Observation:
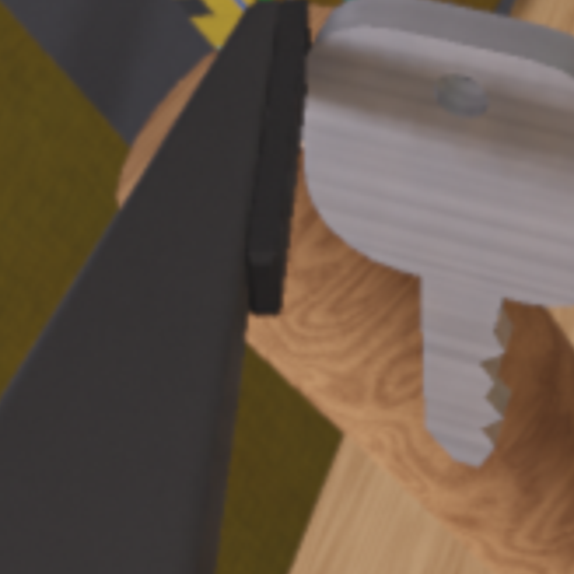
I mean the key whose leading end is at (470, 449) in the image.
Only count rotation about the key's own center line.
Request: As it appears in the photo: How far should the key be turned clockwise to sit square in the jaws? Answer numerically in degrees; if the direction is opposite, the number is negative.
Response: -17
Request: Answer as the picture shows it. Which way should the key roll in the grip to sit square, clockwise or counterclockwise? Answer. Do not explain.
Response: Counterclockwise
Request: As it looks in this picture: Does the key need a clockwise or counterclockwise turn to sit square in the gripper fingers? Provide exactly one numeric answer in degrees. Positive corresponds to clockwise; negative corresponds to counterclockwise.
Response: -17
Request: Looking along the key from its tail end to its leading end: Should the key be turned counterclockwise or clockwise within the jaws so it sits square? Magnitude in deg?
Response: Counterclockwise, 17 degrees
